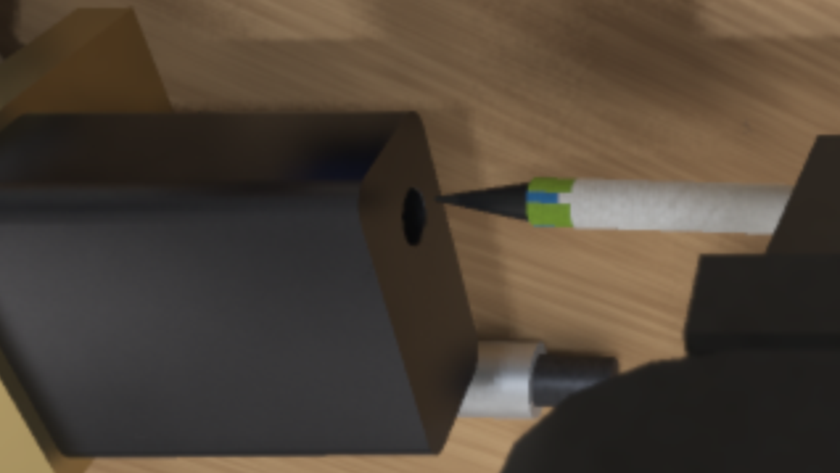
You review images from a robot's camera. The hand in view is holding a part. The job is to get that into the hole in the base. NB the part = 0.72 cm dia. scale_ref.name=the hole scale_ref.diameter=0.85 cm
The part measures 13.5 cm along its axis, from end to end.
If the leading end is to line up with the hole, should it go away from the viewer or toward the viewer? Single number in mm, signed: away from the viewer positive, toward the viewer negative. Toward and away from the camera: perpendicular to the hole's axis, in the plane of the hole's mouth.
1.0
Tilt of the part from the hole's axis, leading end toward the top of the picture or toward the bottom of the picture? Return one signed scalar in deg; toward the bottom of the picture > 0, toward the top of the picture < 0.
-2
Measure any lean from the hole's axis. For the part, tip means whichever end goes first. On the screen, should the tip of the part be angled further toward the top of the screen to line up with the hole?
No
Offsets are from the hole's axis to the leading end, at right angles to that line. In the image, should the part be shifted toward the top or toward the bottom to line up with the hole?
Toward the bottom
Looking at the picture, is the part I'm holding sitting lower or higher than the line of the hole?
higher
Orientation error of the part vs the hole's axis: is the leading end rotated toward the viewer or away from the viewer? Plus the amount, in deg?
away, 3°
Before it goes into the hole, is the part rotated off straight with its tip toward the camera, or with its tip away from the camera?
It's rotated with its tip away from the camera.
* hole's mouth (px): (414, 217)
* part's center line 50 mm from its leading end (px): (779, 209)
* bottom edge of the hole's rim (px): (414, 246)
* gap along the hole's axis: 3.5 mm
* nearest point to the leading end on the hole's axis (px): (438, 216)
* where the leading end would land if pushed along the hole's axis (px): (411, 199)
